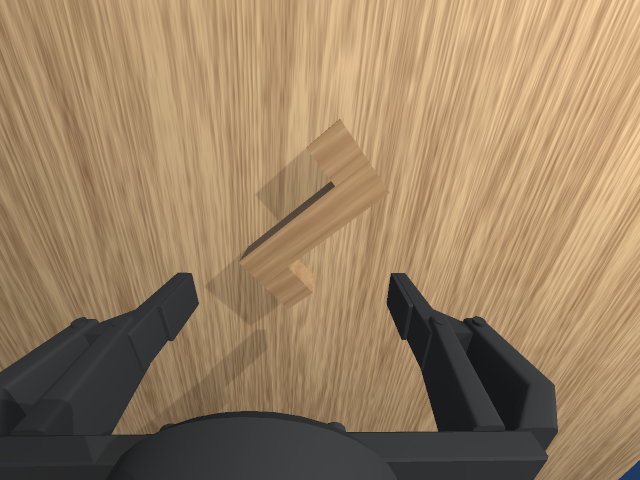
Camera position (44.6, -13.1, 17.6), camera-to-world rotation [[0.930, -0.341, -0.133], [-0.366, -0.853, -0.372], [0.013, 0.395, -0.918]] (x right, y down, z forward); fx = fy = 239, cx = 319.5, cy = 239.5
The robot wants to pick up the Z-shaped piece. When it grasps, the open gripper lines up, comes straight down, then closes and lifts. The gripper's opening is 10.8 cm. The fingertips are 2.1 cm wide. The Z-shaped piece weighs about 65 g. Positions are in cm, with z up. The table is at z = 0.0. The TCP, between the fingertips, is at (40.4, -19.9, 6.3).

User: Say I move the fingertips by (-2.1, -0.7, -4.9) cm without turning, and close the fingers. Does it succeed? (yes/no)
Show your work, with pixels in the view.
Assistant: Open fingertips: (207, 267) and (347, 267)
Their height above the table: 1.4 cm
Way in: clear.
The fingers overlap it by 1.2 cm from their tips.
Width at the pads: 4.7 cm
Once gripped, the pads press on it about 10° from head-on.
Weight: about 65 g
Center of mass: (310, 223), 4.4 cm horizontally from the middle of where it's gripped
The pads can hold that.
Answer: yes

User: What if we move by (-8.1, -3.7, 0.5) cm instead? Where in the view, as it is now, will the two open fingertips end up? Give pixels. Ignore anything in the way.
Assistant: (116, 377) and (284, 376)

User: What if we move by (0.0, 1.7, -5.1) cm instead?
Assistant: (215, 230) and (363, 231)

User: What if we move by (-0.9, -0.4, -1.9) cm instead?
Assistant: (200, 281) and (368, 281)
